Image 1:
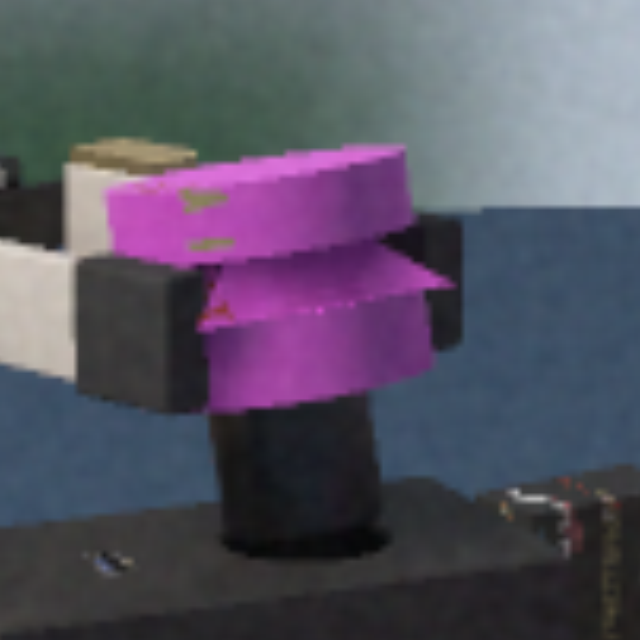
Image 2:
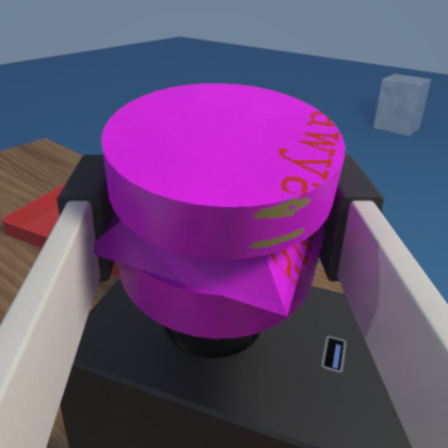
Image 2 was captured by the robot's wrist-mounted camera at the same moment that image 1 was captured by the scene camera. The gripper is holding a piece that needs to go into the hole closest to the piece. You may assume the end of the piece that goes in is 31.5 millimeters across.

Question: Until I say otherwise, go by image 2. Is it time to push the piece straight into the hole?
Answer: Not yet. Swing the piece's upper end 9.6 deg further from the camera, pivoting on its tip. Then push it straight in.
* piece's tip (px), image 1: [305, 524]
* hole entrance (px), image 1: [306, 537]
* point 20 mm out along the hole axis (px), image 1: [305, 438]
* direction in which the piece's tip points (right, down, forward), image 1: [0.14, 0.98, 0.12]
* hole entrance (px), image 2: [212, 319]
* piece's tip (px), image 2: [212, 313]
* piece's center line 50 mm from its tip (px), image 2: [219, 196]
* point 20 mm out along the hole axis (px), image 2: [213, 272]
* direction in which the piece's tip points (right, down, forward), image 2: [-0.02, 0.80, 0.60]
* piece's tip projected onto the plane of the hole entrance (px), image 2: [212, 319]
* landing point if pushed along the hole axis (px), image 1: [305, 537]

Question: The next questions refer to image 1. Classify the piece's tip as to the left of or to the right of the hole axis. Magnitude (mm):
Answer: left, 0.1 mm
